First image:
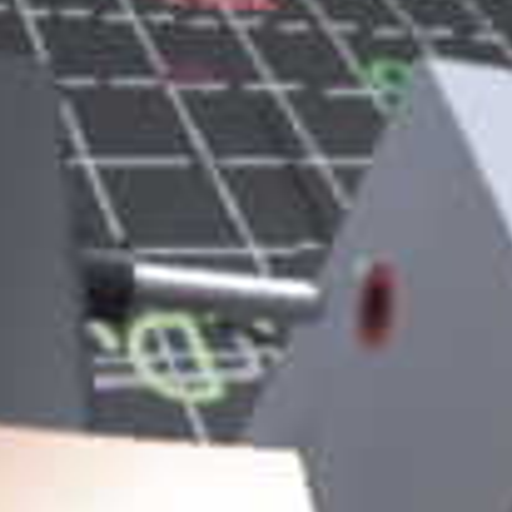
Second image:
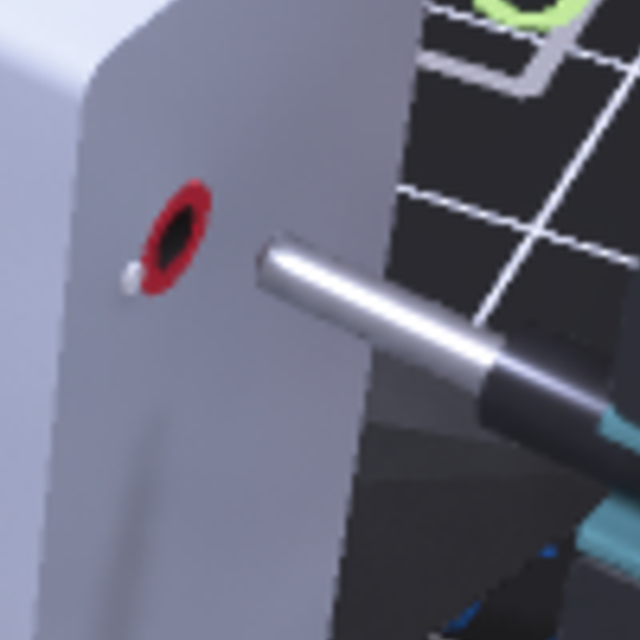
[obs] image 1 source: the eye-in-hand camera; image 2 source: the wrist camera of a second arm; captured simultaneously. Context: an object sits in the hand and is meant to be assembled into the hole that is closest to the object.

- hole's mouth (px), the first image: x=376, y=307
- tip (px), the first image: x=319, y=304
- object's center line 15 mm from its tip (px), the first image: x=157, y=287
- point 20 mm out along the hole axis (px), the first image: x=166, y=285
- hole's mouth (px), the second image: x=174, y=238
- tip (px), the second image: x=266, y=258
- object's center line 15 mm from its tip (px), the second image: x=467, y=354
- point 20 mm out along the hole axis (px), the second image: x=438, y=366
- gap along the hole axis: 6.2 mm
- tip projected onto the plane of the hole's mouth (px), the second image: x=186, y=219
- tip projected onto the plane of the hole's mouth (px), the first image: x=382, y=310

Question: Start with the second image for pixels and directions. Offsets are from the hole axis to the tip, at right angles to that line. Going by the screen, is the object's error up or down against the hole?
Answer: The error is up on the screen.

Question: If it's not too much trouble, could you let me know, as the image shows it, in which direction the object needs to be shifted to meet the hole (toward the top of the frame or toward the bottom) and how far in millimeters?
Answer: Toward the bottom of the frame, 1.4 mm

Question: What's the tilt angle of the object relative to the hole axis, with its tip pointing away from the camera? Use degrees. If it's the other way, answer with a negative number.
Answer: 0

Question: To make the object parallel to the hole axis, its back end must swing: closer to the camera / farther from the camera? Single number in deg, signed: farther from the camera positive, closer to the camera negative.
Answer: 0
